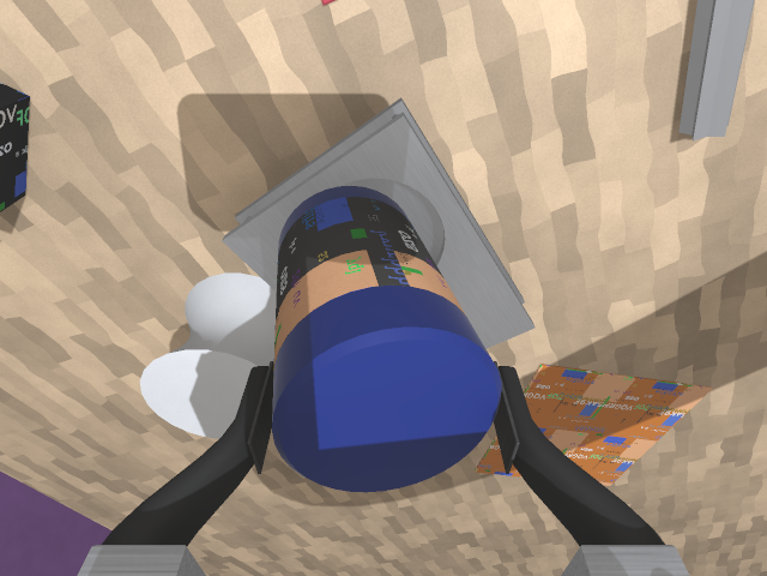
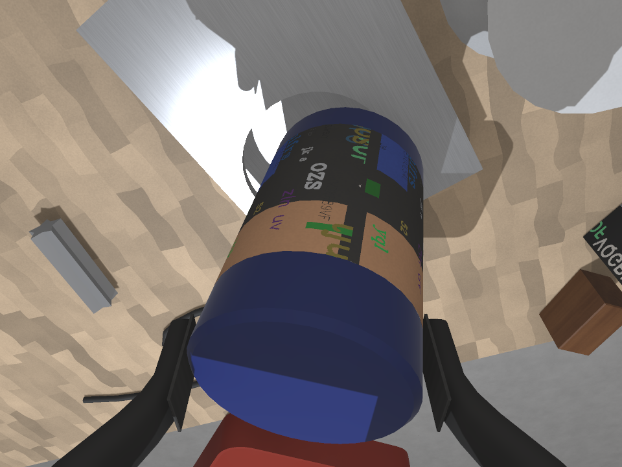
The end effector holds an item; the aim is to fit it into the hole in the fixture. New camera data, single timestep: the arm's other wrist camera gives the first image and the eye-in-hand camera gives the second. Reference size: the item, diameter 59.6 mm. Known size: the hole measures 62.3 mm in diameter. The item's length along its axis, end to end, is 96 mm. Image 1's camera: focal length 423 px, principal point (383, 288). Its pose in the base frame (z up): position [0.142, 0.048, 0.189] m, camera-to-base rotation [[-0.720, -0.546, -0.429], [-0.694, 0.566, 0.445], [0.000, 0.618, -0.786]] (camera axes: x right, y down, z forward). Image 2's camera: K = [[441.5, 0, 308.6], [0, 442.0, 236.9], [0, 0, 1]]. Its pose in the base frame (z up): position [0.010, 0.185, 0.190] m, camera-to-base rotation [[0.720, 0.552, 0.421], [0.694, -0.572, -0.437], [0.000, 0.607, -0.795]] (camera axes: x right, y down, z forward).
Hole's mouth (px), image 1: (375, 243)
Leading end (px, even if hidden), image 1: (347, 250)
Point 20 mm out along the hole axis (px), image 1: (375, 269)
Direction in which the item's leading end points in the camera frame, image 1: [-0.19, -0.53, 0.82]
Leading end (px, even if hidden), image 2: (347, 174)
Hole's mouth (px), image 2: (317, 166)
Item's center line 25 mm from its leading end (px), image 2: (339, 212)
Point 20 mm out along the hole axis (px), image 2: (318, 191)
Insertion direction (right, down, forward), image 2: [0.00, -0.61, 0.80]
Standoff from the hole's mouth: 6.0 mm
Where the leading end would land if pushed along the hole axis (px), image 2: (346, 166)
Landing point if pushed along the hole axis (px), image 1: (348, 242)
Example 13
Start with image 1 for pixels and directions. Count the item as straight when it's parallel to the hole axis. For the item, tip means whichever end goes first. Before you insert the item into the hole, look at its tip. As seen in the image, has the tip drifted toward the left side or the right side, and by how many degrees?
The left side, 10 degrees
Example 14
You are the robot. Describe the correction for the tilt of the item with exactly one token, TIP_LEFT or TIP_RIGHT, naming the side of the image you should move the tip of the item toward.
TIP_RIGHT
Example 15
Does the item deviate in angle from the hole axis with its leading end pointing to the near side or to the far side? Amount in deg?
6° to the far side
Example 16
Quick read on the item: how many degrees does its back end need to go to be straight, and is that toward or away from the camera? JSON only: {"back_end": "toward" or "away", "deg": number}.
{"back_end": "away", "deg": 6}
